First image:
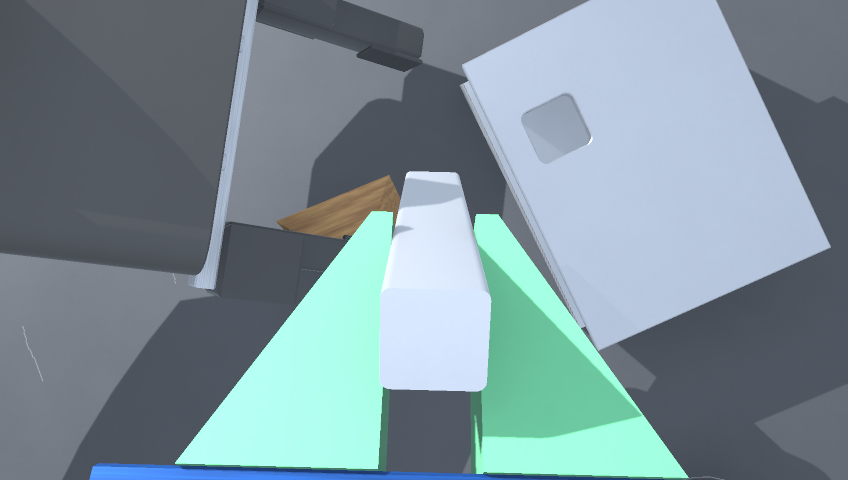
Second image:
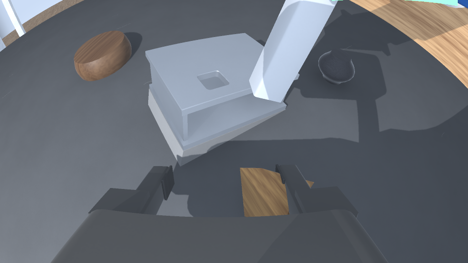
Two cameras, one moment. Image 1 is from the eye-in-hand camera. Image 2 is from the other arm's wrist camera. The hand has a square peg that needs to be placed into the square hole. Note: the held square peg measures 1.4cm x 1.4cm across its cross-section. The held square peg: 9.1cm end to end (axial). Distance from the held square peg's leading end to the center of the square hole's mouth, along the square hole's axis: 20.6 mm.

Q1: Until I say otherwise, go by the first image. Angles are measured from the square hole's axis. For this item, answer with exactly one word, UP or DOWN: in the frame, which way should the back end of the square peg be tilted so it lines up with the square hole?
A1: UP
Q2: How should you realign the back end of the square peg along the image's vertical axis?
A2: Tilt it up
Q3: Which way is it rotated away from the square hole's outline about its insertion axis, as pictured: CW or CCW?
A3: CW
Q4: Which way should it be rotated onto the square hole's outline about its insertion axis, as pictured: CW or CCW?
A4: CCW
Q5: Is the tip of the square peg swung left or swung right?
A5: It's swung left.
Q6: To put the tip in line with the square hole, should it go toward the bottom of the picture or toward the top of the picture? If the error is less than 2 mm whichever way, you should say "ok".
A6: Up
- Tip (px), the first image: (431, 198)
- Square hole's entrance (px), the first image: (556, 128)
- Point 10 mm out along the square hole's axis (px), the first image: (561, 124)
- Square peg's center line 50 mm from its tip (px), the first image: (432, 251)
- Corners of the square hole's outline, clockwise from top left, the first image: (519, 115), (570, 90), (594, 140), (543, 165)
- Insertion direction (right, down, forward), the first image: [0.08, -0.07, 0.99]
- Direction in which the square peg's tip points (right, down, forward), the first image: [0.02, -0.26, 0.97]
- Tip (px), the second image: (264, 90)
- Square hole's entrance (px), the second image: (213, 79)
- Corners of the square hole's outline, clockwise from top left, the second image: (196, 75), (217, 70), (230, 83), (208, 90)
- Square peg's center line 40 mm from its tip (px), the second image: (304, 13)
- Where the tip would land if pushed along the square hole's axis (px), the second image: (255, 120)
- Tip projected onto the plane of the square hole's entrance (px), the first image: (436, 197)
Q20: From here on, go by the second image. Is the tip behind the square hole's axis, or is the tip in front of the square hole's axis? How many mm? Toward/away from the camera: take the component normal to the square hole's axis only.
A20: In front, 28.6 mm
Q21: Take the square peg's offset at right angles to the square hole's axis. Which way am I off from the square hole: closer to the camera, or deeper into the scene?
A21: Closer to the camera.
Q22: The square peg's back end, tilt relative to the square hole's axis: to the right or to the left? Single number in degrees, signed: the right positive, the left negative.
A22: 10
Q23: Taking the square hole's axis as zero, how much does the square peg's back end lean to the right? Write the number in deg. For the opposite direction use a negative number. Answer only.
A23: 10
